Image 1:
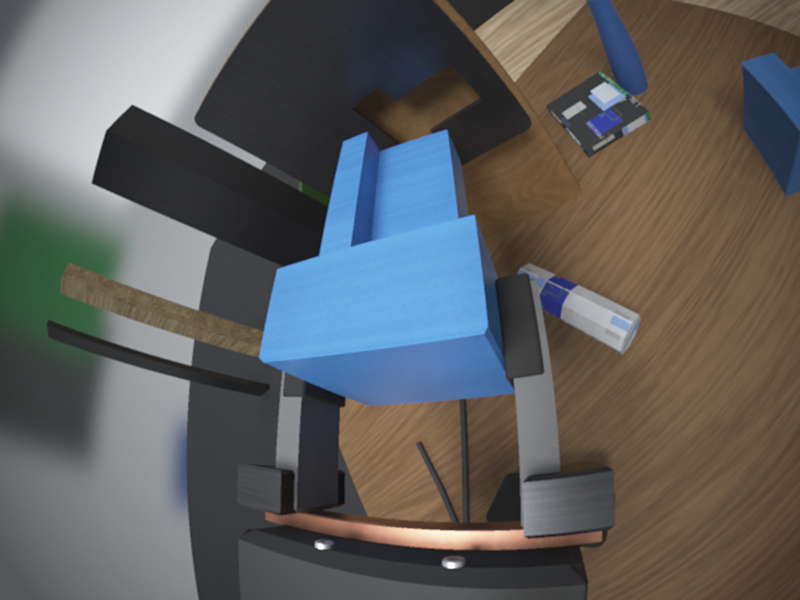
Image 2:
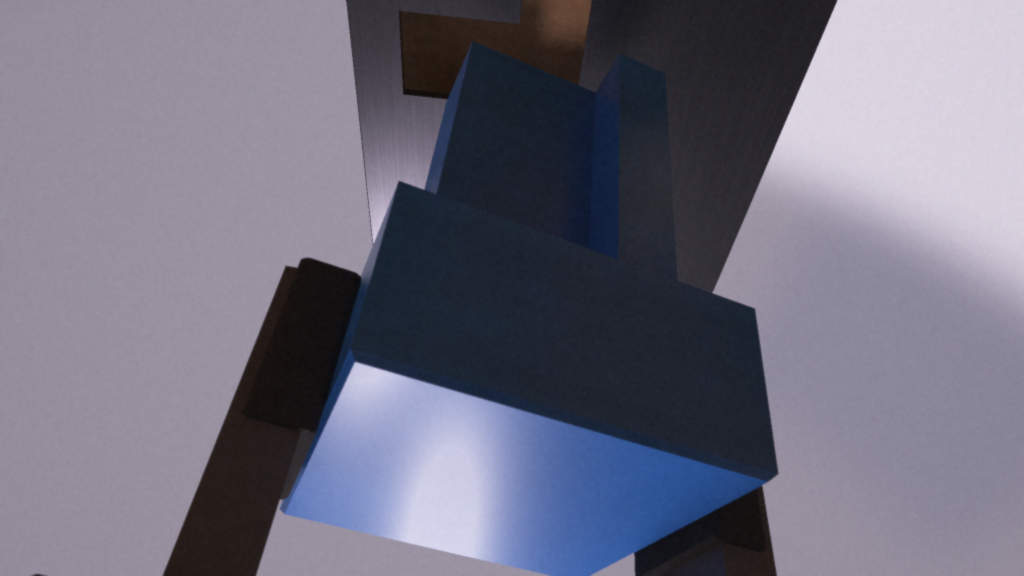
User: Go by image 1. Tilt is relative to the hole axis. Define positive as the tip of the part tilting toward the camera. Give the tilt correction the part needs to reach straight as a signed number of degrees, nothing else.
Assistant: 3
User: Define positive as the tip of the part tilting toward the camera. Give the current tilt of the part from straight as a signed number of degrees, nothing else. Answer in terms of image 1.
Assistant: -3
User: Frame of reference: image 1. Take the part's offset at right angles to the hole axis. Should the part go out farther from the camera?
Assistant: No
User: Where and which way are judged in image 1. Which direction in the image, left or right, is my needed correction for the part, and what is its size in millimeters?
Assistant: Right, 8.8 mm
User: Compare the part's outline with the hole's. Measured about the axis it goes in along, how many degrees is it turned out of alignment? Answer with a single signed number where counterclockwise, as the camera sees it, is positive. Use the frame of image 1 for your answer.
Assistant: -19 degrees
